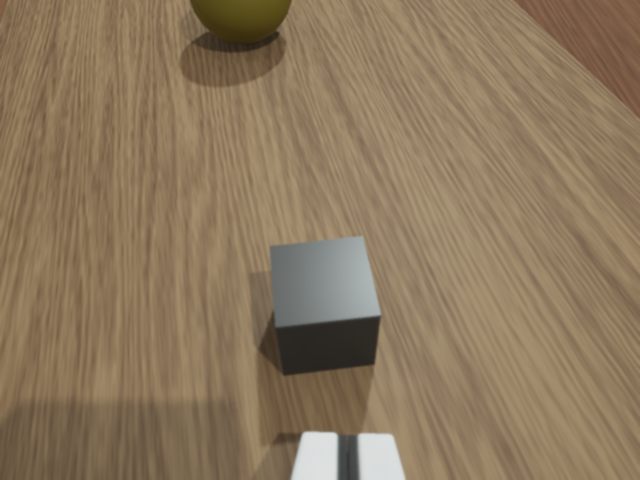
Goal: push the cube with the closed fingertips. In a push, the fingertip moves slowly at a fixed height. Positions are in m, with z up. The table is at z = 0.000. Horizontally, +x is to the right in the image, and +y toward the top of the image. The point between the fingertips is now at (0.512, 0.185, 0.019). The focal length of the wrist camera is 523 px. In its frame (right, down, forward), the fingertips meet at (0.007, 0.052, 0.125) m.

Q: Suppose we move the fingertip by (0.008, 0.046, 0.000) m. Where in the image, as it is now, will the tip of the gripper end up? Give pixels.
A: (367, 296)

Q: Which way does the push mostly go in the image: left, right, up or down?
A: up

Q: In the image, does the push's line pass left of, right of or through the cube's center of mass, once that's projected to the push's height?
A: Right of it

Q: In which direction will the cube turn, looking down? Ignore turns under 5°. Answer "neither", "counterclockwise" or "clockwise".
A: counterclockwise
